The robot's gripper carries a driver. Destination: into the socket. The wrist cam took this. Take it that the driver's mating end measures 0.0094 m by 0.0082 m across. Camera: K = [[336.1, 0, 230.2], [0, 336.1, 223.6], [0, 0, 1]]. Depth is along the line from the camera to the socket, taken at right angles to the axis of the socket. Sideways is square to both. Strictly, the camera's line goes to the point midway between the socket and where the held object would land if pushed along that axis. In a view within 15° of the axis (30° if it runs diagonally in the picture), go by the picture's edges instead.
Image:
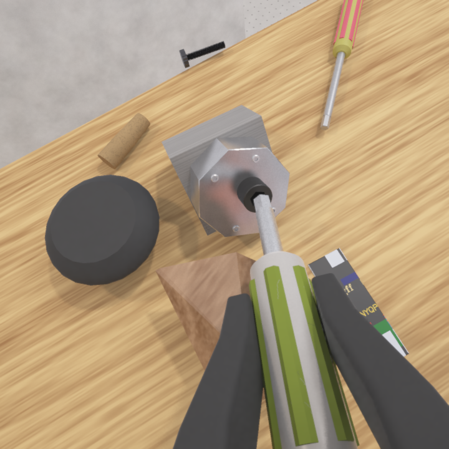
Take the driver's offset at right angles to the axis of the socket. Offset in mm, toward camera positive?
3.1 mm
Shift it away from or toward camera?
Away
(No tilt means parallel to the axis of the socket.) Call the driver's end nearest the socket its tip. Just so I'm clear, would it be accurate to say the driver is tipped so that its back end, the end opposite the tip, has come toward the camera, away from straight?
No
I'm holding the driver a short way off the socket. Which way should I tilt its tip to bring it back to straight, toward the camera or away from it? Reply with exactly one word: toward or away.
away
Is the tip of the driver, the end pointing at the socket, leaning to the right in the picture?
Yes
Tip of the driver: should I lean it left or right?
Left.
